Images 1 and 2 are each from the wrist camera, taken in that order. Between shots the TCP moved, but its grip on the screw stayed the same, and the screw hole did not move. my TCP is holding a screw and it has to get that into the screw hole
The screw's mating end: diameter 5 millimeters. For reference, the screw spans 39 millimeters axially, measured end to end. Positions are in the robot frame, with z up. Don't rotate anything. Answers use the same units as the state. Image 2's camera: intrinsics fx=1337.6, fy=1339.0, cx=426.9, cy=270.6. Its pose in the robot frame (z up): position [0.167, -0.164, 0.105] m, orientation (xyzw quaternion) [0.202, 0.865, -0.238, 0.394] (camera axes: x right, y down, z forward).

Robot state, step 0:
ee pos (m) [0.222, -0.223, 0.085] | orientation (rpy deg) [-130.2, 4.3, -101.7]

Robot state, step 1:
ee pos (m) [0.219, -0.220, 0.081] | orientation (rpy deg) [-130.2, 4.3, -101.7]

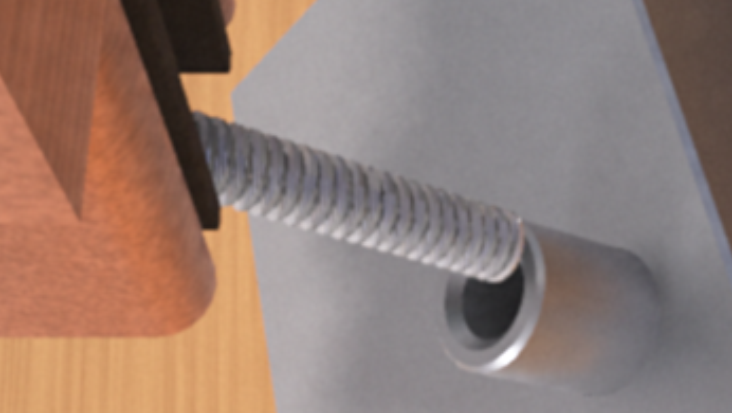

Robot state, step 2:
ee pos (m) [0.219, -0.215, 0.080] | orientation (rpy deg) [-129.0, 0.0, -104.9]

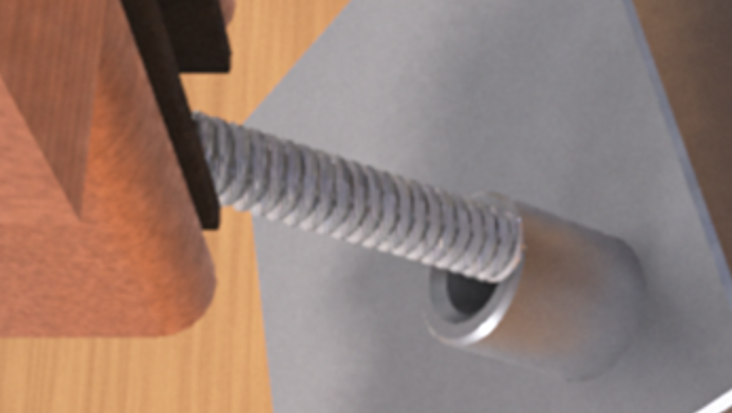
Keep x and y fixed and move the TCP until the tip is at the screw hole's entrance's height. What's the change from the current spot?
[0.000, 0.000, 0.000]
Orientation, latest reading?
[-129.0, 0.0, -104.9]
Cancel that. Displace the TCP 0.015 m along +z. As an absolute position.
[0.219, -0.215, 0.095]
